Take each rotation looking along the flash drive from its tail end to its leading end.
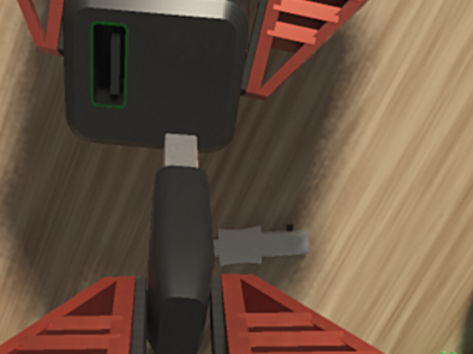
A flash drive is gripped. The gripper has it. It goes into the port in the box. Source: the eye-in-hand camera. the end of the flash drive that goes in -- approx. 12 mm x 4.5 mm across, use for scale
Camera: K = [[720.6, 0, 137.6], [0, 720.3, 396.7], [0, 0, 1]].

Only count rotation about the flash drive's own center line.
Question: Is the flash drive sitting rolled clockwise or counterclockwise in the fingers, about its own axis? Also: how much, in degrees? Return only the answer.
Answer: Clockwise, 6°
